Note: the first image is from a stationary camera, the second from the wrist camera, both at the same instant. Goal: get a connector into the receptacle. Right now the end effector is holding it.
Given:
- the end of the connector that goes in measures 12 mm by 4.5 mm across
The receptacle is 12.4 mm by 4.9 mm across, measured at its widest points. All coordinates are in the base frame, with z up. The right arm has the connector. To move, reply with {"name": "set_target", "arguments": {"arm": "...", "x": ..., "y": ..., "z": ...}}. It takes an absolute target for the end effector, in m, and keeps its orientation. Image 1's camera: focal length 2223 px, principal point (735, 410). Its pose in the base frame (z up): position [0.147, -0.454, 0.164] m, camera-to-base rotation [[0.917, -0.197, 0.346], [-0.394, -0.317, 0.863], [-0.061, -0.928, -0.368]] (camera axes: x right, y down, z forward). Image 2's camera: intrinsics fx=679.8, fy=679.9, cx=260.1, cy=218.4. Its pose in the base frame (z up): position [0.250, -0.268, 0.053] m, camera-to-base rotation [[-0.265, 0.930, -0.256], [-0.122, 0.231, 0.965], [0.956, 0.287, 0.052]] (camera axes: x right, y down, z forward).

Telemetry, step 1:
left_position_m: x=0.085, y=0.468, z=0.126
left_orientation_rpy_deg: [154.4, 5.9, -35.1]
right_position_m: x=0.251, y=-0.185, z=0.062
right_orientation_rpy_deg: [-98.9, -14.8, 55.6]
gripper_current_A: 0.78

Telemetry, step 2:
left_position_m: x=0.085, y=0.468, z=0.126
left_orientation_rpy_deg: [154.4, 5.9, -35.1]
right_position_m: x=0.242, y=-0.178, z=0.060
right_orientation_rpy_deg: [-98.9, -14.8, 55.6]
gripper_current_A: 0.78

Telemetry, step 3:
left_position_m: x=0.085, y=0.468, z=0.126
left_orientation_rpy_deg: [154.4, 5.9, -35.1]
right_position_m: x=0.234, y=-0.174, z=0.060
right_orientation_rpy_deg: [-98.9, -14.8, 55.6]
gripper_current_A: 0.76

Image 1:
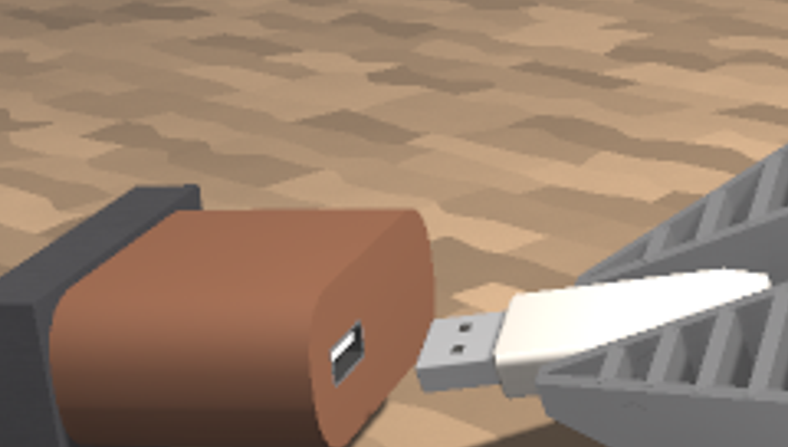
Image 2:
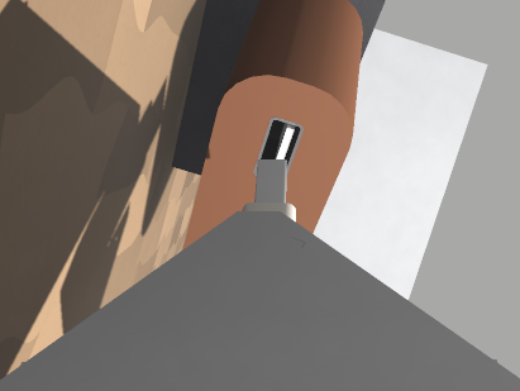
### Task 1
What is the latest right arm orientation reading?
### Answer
[-98.9, -14.8, 55.6]
